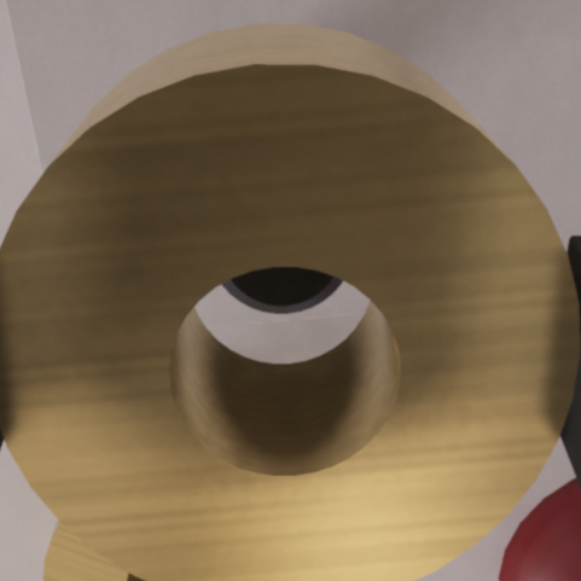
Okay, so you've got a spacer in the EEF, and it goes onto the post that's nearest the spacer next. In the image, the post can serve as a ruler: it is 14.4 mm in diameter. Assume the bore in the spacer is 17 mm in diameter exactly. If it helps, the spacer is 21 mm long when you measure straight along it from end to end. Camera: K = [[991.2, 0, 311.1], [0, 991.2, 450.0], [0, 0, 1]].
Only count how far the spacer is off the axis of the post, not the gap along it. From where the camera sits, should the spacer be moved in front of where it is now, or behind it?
in front
